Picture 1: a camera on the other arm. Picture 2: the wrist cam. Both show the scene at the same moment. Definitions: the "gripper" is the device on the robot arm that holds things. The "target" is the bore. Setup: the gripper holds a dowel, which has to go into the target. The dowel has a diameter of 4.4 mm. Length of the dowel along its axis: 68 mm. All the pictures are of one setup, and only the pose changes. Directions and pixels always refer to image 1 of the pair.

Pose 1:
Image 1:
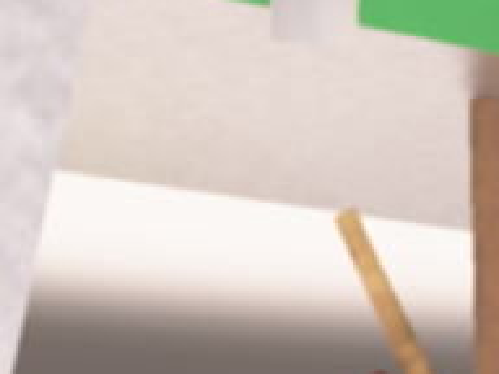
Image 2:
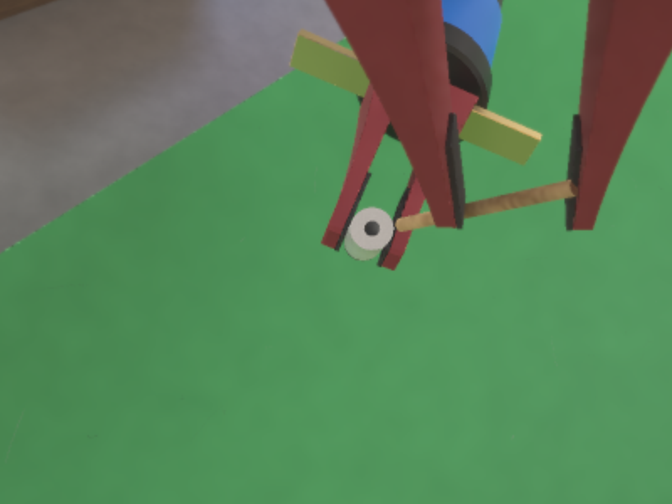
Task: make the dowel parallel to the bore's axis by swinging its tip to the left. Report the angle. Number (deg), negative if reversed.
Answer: -29
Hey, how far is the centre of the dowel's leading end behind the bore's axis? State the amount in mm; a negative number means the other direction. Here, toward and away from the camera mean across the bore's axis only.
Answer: 1
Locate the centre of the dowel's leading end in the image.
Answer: (343, 212)

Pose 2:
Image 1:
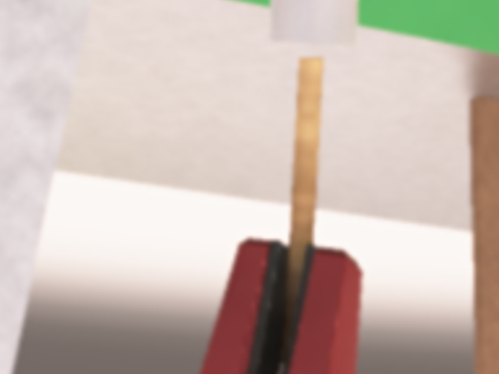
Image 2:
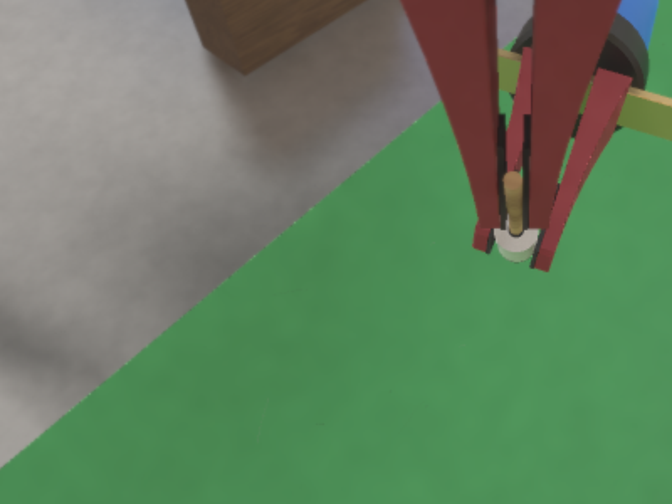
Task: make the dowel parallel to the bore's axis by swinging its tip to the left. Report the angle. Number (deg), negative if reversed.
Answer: 0
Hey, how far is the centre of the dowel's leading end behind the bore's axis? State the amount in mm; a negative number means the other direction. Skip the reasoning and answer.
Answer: 0
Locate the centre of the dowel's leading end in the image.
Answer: (311, 57)

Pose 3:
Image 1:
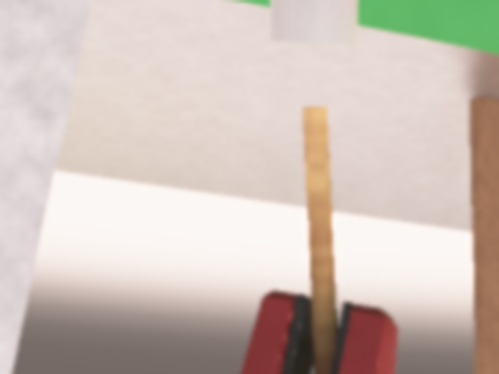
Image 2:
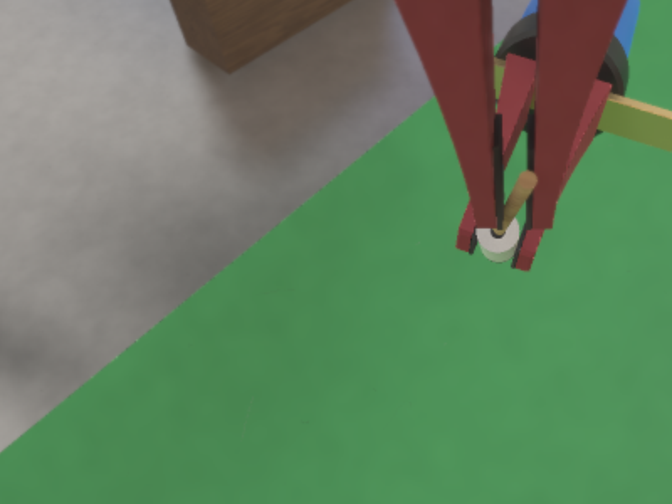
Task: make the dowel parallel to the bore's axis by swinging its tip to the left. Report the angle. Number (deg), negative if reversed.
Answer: -6
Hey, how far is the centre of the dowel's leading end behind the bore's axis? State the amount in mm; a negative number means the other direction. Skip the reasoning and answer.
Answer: 1
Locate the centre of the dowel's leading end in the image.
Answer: (314, 106)
